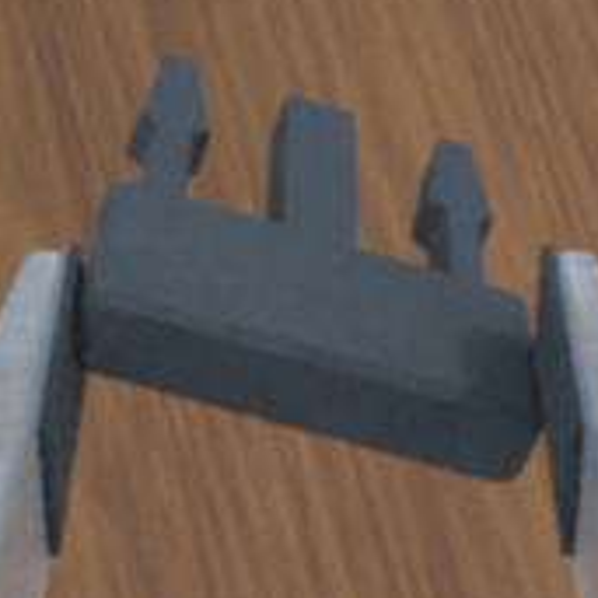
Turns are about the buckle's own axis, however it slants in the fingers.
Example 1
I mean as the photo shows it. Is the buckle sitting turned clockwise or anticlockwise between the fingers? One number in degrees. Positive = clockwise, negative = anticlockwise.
19
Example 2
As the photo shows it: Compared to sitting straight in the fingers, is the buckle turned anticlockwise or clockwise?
Clockwise
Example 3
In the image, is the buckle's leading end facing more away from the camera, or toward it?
Away
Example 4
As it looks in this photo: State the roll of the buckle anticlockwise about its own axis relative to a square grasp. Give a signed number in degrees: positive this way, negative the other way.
-19
